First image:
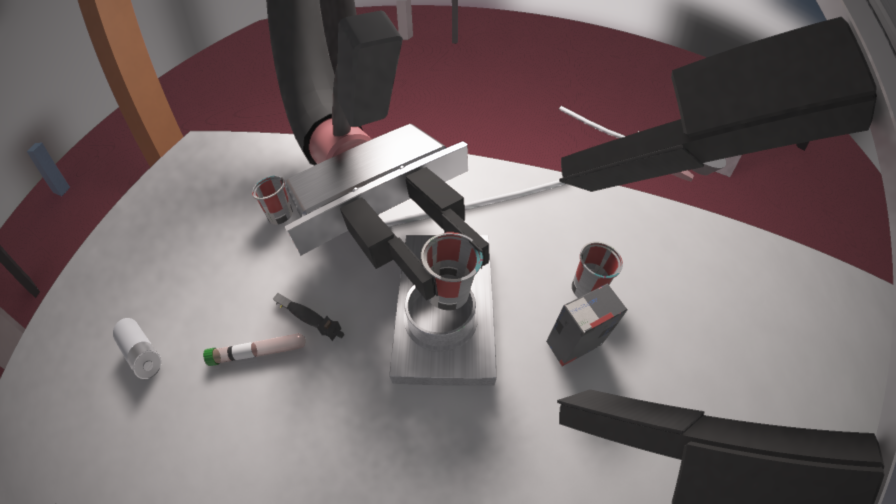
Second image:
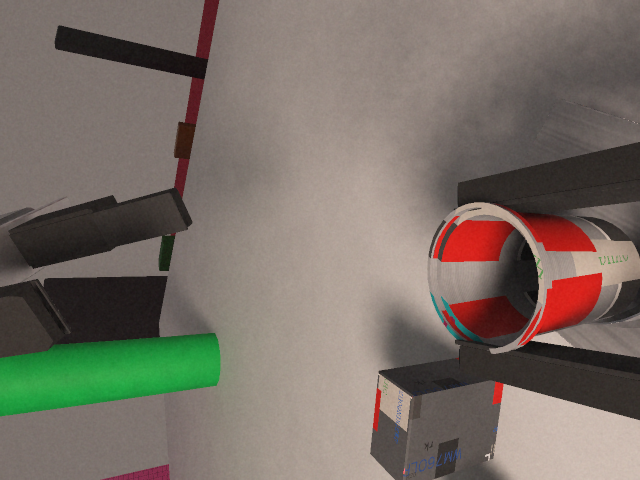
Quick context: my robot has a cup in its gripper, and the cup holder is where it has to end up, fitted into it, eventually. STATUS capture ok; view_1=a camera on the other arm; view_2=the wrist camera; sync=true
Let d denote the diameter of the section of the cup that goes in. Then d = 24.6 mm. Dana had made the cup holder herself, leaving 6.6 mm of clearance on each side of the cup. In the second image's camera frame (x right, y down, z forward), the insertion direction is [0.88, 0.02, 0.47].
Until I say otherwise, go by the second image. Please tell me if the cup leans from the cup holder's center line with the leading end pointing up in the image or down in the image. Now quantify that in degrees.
3° up
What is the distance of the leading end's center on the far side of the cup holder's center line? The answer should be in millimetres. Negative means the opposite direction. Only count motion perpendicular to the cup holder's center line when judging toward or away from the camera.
-2.4
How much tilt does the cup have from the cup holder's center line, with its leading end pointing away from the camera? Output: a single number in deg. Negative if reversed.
-4
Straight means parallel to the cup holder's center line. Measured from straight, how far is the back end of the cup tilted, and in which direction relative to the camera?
4°, away from the camera
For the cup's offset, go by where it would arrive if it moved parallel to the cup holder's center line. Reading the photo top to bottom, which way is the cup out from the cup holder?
Toward the bottom
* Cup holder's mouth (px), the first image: [440, 303]
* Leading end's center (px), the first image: [447, 291]
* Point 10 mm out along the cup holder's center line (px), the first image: [439, 293]
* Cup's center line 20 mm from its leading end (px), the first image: [450, 271]
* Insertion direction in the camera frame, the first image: [0.02, 0.63, 0.78]
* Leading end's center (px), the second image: [583, 268]
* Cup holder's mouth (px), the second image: [581, 240]
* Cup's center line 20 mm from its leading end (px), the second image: [524, 273]
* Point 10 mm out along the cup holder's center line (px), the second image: [557, 239]
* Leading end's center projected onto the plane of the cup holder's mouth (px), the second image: [591, 267]
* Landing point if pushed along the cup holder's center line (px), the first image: [447, 295]
